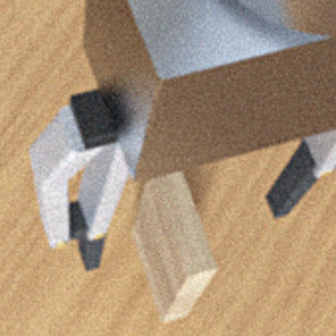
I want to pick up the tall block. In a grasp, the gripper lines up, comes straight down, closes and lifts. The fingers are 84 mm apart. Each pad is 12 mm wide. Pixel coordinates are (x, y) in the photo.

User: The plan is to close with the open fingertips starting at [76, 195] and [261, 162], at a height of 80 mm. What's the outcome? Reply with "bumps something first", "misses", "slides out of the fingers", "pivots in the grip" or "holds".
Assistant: misses
